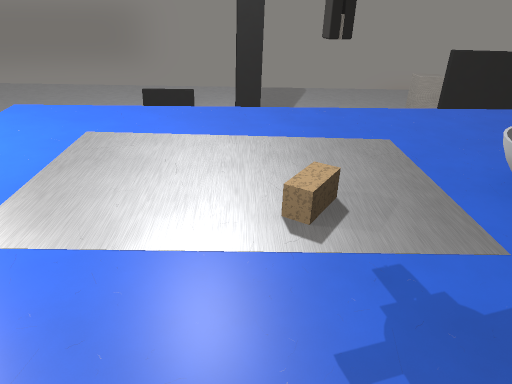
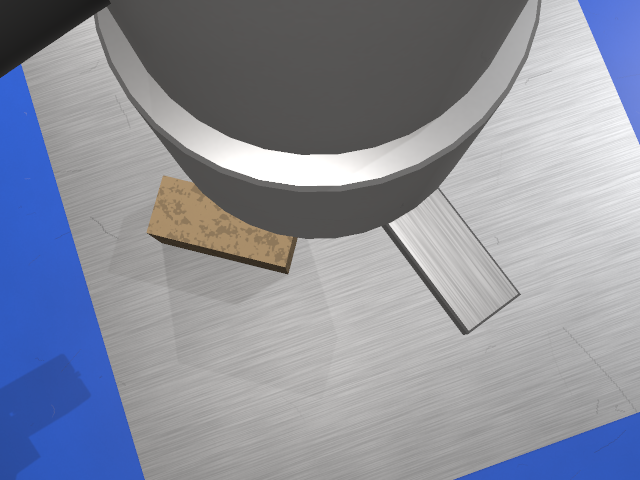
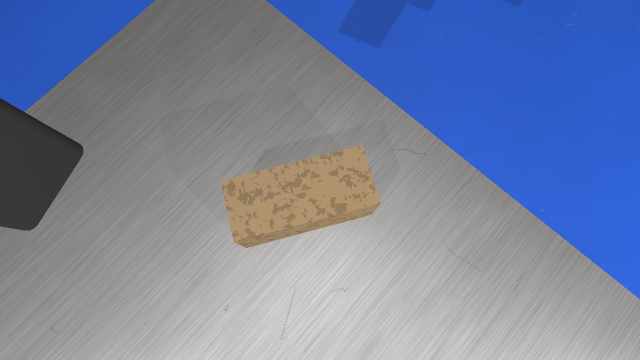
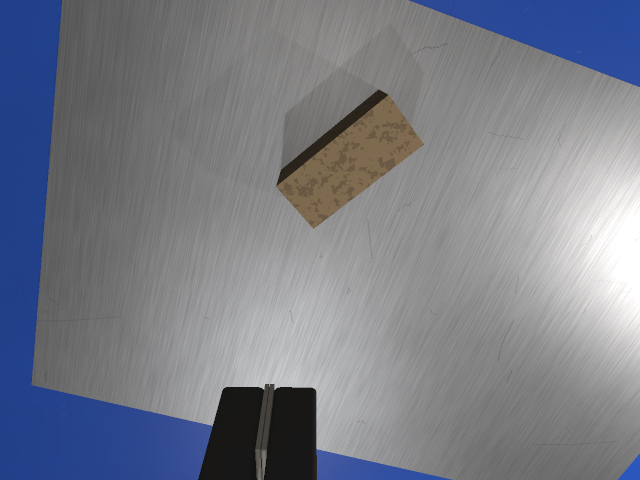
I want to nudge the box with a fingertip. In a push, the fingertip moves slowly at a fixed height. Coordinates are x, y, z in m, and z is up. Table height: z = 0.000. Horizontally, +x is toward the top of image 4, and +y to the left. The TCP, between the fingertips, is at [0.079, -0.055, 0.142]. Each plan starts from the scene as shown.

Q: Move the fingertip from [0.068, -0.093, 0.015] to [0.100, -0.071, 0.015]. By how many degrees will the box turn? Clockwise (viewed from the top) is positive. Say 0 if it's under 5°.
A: 30

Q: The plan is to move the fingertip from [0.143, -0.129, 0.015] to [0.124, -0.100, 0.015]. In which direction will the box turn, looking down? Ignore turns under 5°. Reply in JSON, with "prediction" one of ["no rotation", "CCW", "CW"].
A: {"prediction": "no rotation"}

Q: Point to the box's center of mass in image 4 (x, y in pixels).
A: [346, 158]

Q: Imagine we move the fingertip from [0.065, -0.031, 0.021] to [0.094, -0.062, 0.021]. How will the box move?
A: It slides along with almost no turn.

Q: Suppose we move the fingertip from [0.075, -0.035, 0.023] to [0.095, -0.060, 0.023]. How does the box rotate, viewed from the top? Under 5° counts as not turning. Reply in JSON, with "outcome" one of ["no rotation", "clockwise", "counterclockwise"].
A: {"outcome": "no rotation"}
